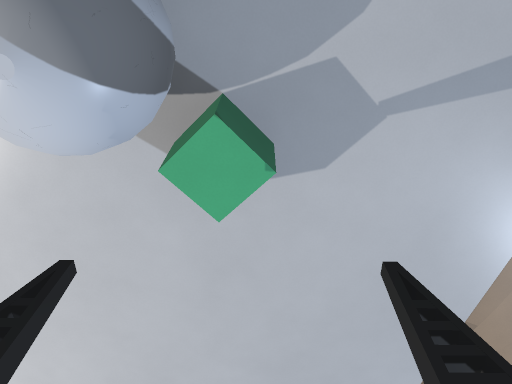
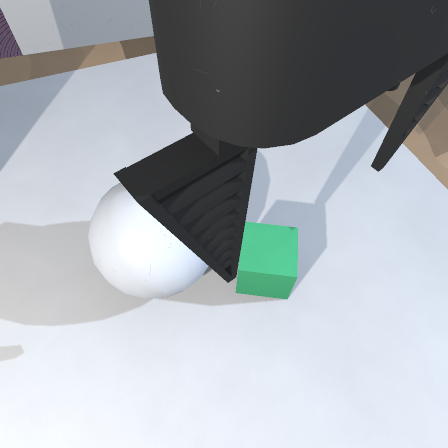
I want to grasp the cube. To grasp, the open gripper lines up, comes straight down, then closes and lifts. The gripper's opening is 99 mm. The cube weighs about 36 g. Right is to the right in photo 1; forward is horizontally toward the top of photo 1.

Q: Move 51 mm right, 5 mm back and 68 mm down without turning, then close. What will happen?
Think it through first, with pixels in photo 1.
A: Open fingertips: (242, 186) and (447, 187)
Their height above the table: 9 mm
Way in: a finger hits the cube at (228, 213).
Answer: A finger hits the cube on the way in.

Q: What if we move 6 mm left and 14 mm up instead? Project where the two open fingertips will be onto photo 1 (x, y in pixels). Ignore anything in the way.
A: (33, 296) and (373, 298)

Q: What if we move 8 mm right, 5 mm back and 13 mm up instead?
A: (87, 307) and (418, 309)
